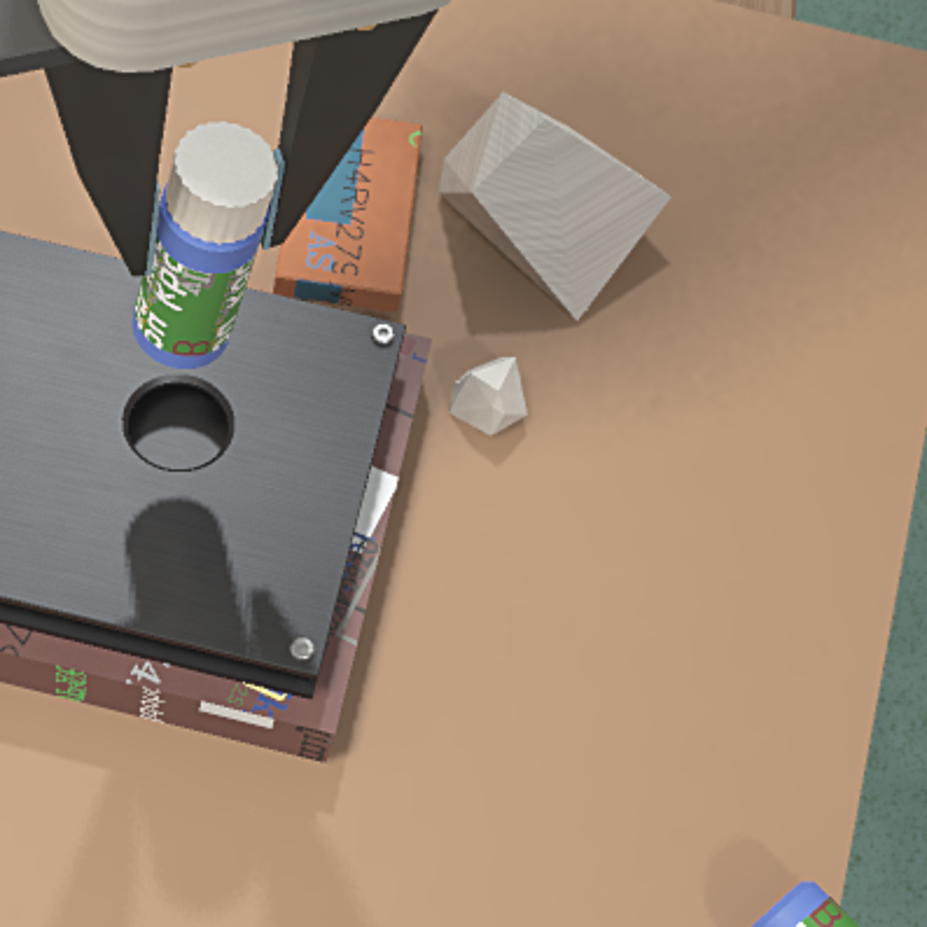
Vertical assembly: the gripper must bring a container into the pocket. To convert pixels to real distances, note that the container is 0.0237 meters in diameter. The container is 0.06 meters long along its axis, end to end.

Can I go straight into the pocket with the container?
Not yet. Tilt the container's tail end 6 degrees to the left and 2 degrees nearer to the camera, pivoting on its bottom. Shift the container 0.19 cm to the right and 0.23 cm further from the camera. Then slide it straight in.
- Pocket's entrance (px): (178, 422)
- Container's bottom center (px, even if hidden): (179, 332)
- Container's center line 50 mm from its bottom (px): (217, 194)
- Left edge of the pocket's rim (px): (128, 418)
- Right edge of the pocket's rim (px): (228, 427)
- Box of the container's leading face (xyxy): [139, 298, 219, 366]
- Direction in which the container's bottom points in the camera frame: [-0.13, 0.36, 0.92]
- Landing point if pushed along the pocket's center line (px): (170, 429)
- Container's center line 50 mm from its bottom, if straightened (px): (192, 197)
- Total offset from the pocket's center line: 0.30 cm
